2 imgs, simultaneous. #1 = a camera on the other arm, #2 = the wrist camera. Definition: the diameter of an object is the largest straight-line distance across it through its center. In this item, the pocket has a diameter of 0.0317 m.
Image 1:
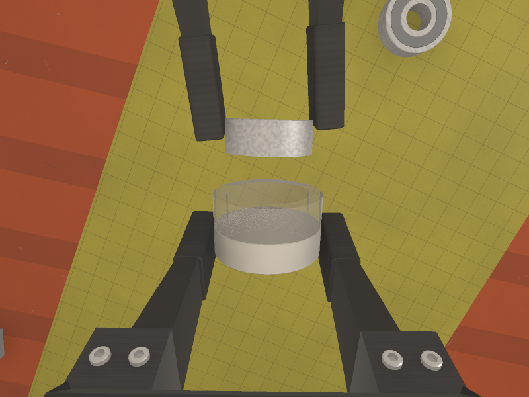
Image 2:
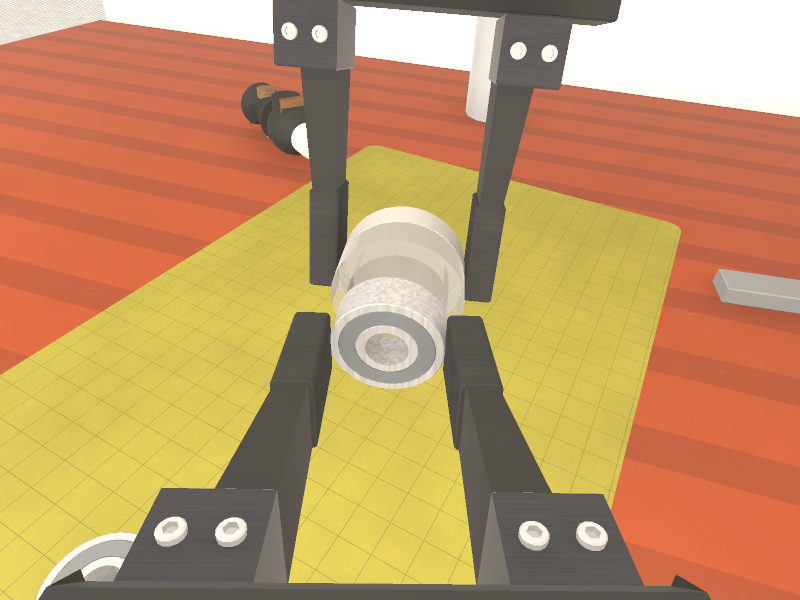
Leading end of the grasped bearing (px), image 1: [268, 152]
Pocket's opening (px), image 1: [267, 191]
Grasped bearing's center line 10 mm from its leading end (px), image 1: [269, 124]
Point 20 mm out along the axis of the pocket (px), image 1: [268, 139]
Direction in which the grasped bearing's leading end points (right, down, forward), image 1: [-0.02, 0.97, 0.24]
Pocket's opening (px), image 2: [397, 300]
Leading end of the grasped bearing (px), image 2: [392, 321]
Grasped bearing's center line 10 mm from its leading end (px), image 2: [387, 345]
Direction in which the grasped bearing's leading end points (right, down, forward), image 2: [0.10, -0.63, 0.77]
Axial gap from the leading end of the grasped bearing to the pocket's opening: 0.0156 m
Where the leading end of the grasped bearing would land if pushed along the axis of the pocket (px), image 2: [397, 291]
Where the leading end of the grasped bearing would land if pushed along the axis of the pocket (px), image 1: [267, 194]

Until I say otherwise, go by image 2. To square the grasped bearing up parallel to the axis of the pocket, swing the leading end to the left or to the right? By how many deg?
0°

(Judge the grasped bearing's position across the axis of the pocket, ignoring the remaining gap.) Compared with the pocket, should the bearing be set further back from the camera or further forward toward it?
Further back

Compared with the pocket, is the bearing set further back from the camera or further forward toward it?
Further forward

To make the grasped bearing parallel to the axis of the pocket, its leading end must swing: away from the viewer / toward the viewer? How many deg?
Away, 4°

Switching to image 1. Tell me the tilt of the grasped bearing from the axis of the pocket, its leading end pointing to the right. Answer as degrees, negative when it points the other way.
-1

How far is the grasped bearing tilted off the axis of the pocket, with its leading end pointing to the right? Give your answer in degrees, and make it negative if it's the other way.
-1
